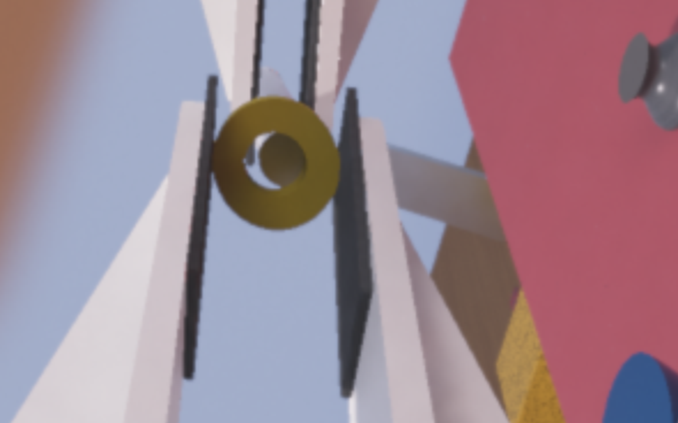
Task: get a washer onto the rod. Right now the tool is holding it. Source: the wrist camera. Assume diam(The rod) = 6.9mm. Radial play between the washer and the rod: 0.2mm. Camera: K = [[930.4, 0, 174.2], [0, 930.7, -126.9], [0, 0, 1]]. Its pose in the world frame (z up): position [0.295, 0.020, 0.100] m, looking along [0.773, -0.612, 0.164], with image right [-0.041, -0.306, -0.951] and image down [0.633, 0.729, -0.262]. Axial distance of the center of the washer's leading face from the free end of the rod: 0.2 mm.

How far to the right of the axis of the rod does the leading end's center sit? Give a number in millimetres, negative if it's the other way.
-1.4

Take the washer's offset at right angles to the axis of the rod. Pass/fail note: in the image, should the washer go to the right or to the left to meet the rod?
To the right

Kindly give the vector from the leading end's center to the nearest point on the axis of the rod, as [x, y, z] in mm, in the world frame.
[-0.1, -0.3, -1.4]

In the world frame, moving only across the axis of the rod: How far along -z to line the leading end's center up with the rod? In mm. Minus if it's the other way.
+1.4

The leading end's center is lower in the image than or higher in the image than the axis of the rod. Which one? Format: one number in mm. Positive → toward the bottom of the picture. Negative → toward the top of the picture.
-0.2

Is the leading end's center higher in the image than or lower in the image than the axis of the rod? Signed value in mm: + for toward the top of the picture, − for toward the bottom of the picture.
+0.2

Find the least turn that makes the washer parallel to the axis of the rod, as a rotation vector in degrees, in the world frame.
[0, 0, 0]

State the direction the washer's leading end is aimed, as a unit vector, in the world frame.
[0.86, -0.51, 0.06]
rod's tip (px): (285, 159)
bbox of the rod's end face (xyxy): [258, 130, 313, 187]
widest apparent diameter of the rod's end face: 57 px
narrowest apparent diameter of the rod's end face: 55 px
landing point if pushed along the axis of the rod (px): (274, 157)
